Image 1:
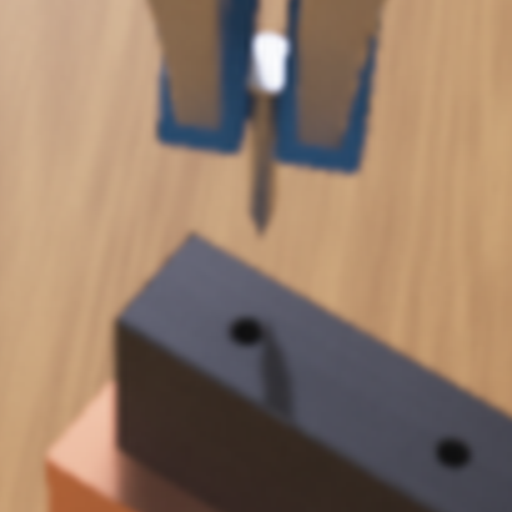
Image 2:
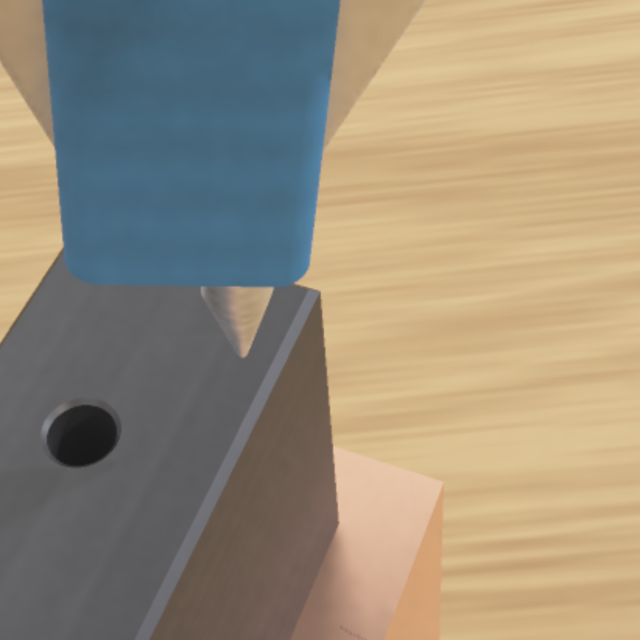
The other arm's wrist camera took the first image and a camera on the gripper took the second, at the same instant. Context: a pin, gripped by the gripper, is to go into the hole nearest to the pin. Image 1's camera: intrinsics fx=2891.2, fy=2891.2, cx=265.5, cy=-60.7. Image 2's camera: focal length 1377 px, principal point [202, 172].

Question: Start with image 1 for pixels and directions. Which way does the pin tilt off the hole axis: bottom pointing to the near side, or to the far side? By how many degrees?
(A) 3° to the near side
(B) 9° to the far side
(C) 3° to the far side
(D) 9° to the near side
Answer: A
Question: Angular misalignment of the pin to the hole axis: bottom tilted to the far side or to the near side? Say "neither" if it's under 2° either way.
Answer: Near side
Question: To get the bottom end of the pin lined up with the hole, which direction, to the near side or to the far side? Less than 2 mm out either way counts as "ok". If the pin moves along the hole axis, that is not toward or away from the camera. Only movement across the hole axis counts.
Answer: Near side
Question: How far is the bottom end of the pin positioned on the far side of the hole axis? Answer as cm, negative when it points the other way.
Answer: +0.91
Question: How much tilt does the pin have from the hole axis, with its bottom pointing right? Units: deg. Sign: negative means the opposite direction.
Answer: +1
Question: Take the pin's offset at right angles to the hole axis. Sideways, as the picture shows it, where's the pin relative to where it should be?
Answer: Too far right
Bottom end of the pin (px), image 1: [261, 236]
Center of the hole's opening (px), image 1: [246, 330]
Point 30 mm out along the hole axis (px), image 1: [256, 167]
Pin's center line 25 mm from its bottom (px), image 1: [266, 89]
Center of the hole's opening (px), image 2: [80, 432]
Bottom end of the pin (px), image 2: [242, 353]
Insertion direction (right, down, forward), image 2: [0.11, 0.68, 0.72]
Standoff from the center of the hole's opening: 0.59 cm
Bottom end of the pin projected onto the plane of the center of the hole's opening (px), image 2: [252, 419]
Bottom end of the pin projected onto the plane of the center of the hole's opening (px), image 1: [259, 267]
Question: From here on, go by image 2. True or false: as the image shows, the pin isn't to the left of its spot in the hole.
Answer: True
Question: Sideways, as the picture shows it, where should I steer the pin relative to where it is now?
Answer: Further left
